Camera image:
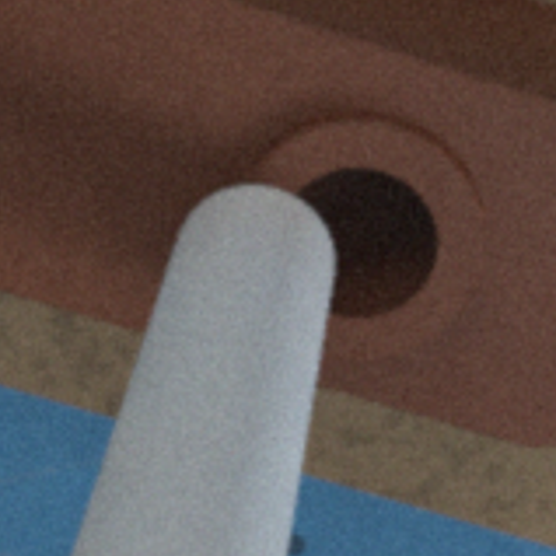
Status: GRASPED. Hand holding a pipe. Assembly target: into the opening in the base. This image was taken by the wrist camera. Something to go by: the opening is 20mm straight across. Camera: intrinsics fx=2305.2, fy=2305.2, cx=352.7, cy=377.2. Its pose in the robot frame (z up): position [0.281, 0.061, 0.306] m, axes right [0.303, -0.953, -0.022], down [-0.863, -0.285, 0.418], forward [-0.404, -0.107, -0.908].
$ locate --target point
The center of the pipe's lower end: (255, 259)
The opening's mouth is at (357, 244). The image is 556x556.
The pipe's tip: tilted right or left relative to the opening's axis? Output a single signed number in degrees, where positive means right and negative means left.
2
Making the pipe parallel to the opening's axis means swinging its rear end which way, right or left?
Right
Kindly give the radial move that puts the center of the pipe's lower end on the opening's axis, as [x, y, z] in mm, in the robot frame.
[5.2, -11.5, 0.0]
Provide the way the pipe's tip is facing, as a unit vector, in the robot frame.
[0.02, -0.03, -1.00]
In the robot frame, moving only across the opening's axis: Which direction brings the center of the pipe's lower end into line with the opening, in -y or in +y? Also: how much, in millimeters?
11.5 mm -y
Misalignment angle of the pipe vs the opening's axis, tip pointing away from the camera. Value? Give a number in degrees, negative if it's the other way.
-1
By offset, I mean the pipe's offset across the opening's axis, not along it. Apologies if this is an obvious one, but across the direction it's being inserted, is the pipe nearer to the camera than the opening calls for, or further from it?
further
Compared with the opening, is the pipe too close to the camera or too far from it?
Too far
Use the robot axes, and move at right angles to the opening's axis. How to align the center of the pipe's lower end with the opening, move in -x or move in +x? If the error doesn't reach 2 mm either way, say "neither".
+x
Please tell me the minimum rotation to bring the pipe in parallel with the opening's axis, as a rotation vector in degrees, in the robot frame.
[2, 1, 0]
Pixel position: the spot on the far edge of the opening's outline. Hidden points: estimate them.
(348, 317)
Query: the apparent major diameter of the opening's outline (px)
162
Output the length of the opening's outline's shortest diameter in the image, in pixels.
150
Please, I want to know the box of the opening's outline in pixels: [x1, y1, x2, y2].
[277, 167, 438, 318]
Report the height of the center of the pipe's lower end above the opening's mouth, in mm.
2.0
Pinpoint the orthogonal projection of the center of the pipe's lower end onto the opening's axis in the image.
(357, 249)
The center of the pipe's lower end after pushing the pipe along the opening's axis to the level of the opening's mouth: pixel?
(256, 254)
